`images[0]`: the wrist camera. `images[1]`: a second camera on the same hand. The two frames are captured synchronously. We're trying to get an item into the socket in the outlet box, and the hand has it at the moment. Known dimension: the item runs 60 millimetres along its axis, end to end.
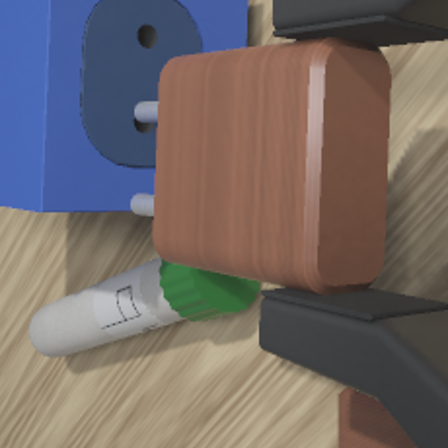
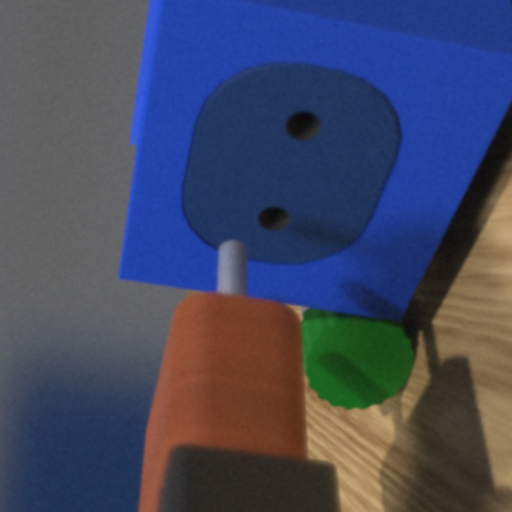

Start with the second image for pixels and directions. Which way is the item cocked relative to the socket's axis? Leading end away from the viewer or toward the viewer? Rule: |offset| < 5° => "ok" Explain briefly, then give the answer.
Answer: If it were straight, the item would be seen about 46° from end-on
It's seen about 46° from end-on
Its rear end leans 46 - 46 = 0°
Final answer: ok
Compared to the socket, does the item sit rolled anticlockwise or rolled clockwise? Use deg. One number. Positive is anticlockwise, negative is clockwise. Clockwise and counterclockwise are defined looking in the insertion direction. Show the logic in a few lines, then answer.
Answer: Across its leading end, its midline runs from (208,288) to (233,292)
Matched to the socket, that would run from (208,288) to (233,292)
So it's rolled about 0°
Final answer: 0
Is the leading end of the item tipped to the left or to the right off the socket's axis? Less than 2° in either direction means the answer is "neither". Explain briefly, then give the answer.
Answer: Leading end at (221,290)
30 mm back along its center line: (216,442)
If it were straight, that would be at (216,442)
The difference has a component of 0.2 px to the right
At about 7.06 px/mm, that's 0.2 / 7.06 = 0.0 mm
Its rear end leans asin(0.0 / 30) = 0° that way
Final answer: neither
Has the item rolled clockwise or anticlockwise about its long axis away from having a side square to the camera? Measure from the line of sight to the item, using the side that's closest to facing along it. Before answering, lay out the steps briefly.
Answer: Across its leading end, its midline runs from (208,288) to (233,292)
Square to the camera, that would run from (208,289) to (234,290)
So it's rolled about 10° clockwise
Final answer: Clockwise
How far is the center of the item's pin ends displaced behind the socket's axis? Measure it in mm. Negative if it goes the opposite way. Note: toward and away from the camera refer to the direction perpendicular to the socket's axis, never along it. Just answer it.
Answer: 15.7
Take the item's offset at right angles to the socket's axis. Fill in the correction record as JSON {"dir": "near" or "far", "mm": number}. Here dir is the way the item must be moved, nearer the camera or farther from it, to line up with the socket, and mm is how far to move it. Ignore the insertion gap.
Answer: {"dir": "near", "mm": 15.7}
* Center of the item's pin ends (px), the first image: (140,158)
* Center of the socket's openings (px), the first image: (145,79)
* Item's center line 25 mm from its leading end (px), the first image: (213,160)
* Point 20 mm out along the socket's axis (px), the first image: (199,73)
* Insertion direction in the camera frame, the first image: [-0.65, -0.02, 0.76]
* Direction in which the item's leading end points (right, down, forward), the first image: [-0.65, -0.02, 0.76]
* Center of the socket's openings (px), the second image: (287,174)
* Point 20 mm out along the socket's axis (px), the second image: (291,263)
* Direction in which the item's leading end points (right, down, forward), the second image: [0.00, -0.75, 0.67]
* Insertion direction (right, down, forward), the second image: [0.00, -0.75, 0.66]
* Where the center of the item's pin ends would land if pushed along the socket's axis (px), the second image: (222,247)
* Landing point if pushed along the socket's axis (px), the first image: (114,156)
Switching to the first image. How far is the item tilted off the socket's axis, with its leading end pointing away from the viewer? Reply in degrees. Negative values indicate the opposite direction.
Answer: 0
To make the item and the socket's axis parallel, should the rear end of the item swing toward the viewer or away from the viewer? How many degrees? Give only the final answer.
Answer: 0°
